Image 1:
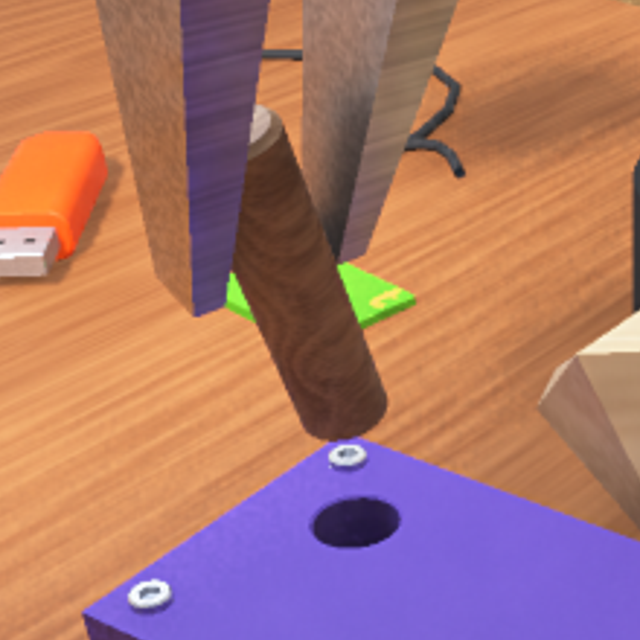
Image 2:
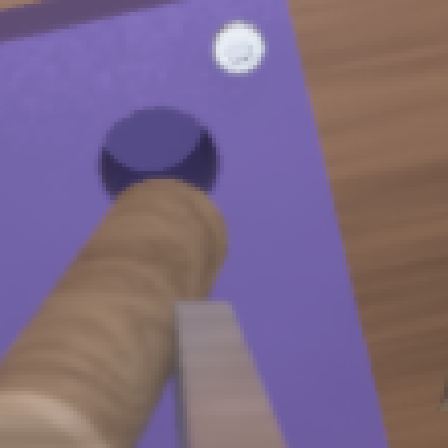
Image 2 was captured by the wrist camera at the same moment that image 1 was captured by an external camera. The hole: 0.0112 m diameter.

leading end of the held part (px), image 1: (346, 414)
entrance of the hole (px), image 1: (356, 520)
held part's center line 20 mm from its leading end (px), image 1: (295, 292)
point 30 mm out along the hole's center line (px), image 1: (327, 316)
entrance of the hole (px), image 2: (159, 166)
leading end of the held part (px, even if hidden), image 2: (168, 233)
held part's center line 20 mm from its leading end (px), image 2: (112, 330)
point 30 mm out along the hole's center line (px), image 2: (179, 268)
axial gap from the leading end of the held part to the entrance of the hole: 17 mm
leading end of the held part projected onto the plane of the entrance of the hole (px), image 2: (158, 179)
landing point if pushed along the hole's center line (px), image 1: (362, 525)
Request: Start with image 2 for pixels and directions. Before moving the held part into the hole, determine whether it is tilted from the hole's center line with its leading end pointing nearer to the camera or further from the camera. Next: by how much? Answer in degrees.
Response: 1° nearer
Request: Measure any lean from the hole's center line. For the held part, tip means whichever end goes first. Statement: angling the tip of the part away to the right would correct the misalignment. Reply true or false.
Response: false
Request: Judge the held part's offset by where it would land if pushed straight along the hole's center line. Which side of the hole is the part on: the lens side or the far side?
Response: the far side
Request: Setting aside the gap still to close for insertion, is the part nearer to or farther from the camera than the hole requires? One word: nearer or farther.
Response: farther
